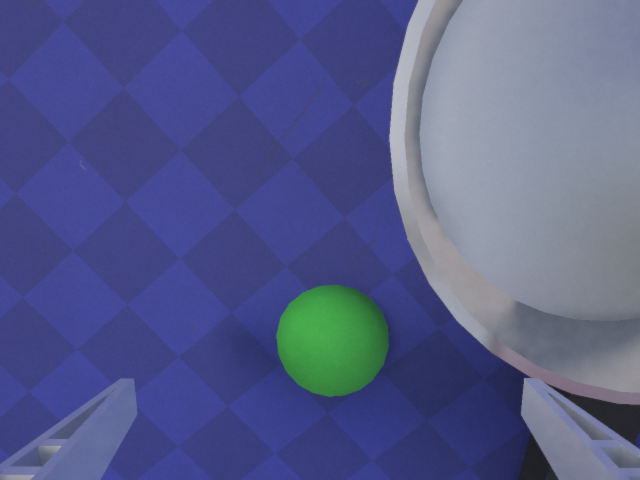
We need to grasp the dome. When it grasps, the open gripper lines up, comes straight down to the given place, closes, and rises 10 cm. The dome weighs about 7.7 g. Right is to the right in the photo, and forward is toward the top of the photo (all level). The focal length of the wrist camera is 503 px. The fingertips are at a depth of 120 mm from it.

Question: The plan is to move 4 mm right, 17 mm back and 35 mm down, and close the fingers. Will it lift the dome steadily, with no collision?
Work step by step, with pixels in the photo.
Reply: Open fingertips: [194, 384] and [488, 384]
Their height above the table: 11 mm
Way in: clear.
The fingers overlap it by 7 mm from their tips.
They meet a corner or a slope.
That's too steep for friction to hold.
Answer: No
